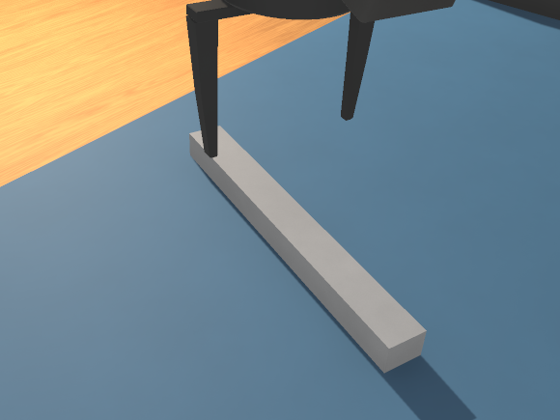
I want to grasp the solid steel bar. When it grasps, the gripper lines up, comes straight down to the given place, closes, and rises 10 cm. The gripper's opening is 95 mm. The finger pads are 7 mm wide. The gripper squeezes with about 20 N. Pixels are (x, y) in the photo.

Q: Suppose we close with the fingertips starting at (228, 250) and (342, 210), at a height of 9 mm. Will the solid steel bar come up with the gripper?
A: Yes.
